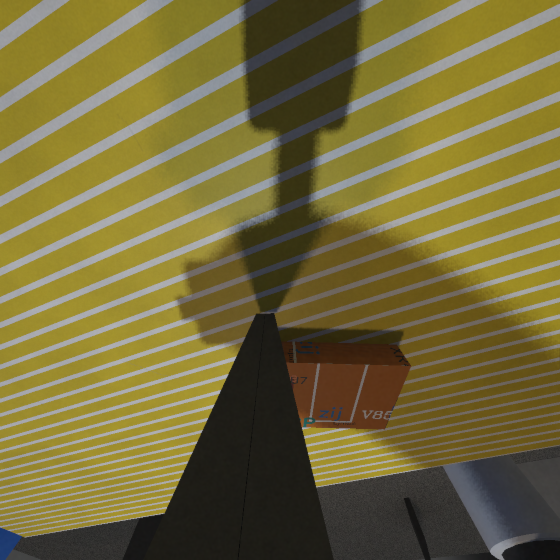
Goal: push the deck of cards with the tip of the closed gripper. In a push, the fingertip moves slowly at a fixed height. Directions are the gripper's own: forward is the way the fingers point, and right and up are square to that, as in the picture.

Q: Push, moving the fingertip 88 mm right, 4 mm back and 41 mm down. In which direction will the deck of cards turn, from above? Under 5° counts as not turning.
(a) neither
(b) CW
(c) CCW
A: b
